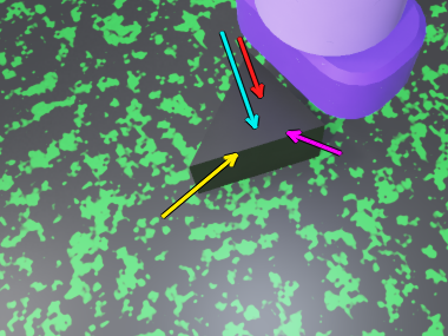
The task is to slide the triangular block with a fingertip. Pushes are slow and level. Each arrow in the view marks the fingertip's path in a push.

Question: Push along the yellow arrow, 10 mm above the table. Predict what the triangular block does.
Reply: It slides along with almost no turn.
